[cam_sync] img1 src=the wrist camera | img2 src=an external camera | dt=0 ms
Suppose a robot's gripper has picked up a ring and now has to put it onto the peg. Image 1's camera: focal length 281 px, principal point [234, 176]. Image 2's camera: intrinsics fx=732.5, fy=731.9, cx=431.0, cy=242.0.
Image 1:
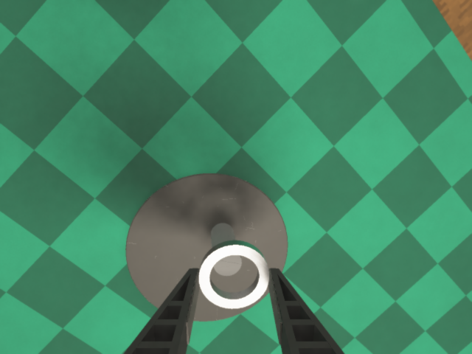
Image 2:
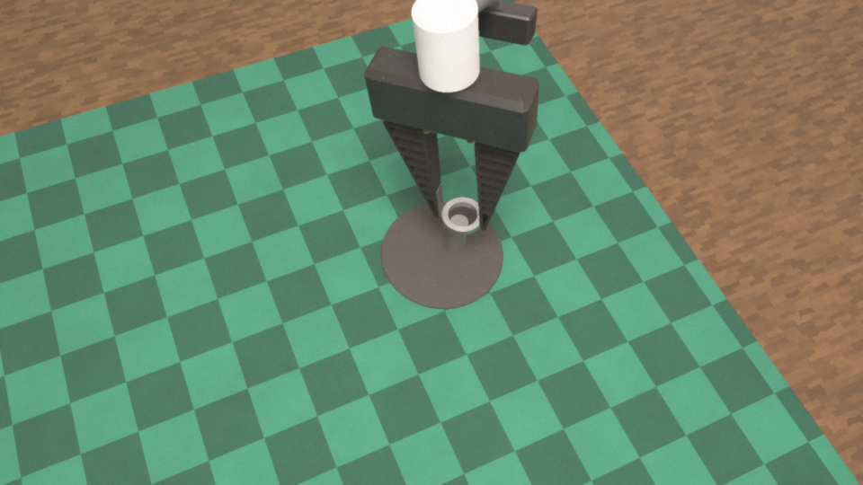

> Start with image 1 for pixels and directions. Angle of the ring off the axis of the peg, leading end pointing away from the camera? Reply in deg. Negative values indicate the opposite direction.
1
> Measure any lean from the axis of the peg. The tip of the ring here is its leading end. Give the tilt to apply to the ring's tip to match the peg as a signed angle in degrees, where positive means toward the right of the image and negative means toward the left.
-3°
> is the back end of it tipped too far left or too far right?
left
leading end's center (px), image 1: [233, 271]
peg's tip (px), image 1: [227, 263]
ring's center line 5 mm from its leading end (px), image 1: [234, 276]
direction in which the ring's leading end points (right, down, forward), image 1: [-0.07, -0.22, 0.97]
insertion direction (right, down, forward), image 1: [-0.12, -0.23, 0.97]
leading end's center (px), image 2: [462, 218]
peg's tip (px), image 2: [459, 222]
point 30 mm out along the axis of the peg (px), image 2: [461, 203]
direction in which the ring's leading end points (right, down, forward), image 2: [0.01, 0.53, 0.85]
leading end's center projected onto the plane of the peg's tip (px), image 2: [461, 223]
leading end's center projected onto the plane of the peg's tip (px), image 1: [232, 263]
